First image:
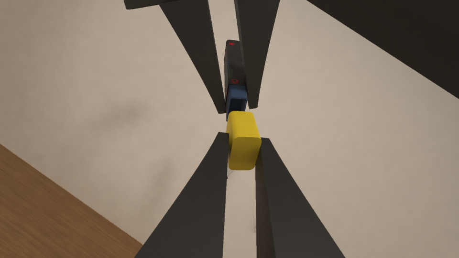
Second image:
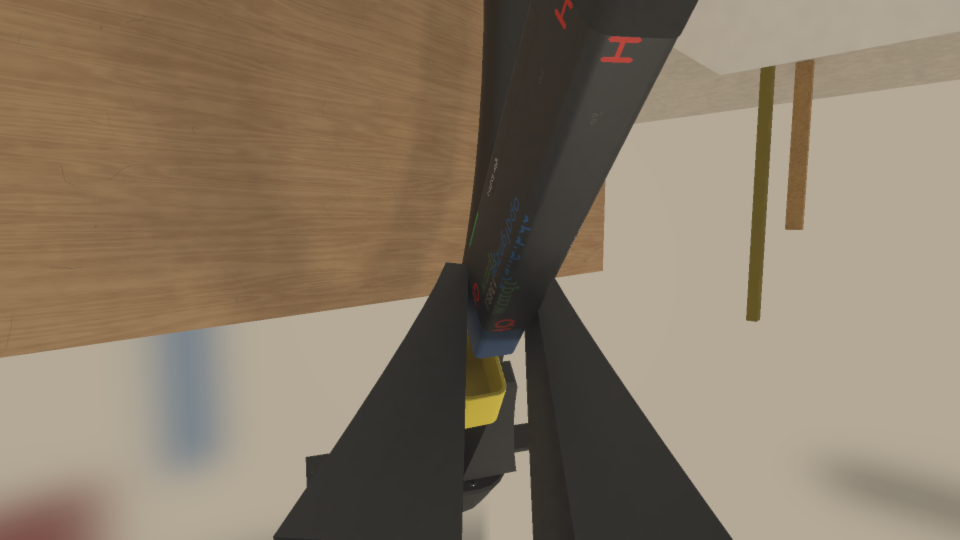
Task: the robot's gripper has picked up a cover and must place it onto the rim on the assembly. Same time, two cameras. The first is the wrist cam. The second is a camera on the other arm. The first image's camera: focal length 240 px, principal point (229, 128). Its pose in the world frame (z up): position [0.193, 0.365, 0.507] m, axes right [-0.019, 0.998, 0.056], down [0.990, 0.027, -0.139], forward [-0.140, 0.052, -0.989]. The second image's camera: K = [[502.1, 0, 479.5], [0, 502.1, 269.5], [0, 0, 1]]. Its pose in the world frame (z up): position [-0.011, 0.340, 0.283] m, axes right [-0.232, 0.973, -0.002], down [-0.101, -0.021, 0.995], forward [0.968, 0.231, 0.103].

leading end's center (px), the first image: (238, 127)
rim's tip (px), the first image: (236, 110)
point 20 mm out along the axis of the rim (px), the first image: (237, 126)
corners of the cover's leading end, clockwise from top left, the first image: (229, 110), (254, 111), (247, 143), (224, 142)
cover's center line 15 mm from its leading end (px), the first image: (241, 141)
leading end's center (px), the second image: (475, 361)
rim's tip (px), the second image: (486, 322)
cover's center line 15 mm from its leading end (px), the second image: (472, 379)
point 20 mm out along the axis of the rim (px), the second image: (476, 349)
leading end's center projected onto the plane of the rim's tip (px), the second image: (488, 328)
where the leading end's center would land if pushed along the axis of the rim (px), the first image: (237, 107)
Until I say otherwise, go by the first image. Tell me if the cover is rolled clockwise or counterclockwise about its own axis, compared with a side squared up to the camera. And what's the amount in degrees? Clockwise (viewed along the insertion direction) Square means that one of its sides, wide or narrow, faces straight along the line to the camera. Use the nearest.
18 degrees clockwise
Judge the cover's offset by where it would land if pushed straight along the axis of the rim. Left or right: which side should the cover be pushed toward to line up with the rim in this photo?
left
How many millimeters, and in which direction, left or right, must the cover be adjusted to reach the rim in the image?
0.7 mm, left
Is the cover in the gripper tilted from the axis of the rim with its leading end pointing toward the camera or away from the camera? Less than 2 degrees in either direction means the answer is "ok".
ok
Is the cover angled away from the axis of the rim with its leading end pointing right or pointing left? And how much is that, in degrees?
5 degrees left
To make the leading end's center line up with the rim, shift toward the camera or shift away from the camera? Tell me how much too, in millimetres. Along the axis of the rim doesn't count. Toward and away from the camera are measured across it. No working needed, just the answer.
2.4 mm away
